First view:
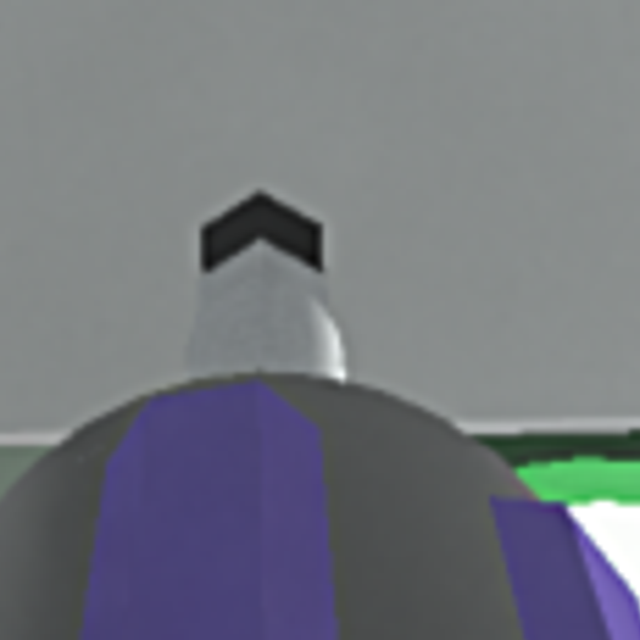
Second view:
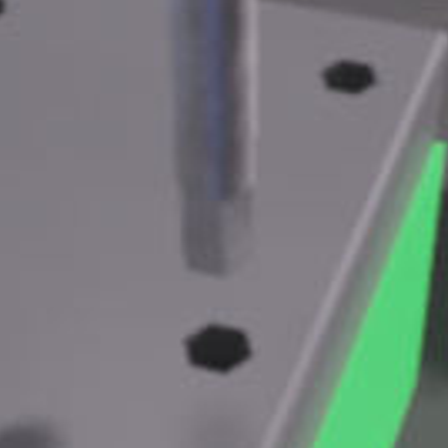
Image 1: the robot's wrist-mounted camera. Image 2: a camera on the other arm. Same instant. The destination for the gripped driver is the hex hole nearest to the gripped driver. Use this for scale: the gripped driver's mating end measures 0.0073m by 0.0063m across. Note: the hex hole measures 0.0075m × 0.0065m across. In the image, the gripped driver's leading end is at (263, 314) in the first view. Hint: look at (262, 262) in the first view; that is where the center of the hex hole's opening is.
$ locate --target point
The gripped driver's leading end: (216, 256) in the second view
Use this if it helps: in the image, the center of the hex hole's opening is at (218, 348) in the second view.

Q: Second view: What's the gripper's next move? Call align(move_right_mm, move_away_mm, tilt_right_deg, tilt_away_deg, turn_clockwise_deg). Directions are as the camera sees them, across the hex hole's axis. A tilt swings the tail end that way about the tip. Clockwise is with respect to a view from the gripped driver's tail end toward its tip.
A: align(0.0, 0.0, 0, 0, 0)
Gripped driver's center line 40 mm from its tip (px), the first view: (268, 538)
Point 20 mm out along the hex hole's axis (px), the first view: (264, 348)
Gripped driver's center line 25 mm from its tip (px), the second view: (212, 35)
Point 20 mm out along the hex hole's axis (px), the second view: (215, 197)
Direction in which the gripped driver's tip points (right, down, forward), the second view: [0.02, 0.68, 0.73]
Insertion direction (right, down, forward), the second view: [0.02, 0.68, 0.73]
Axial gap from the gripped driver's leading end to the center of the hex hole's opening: 13 mm
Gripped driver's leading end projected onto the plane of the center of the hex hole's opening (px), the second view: (217, 348)
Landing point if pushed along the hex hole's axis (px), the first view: (261, 262)
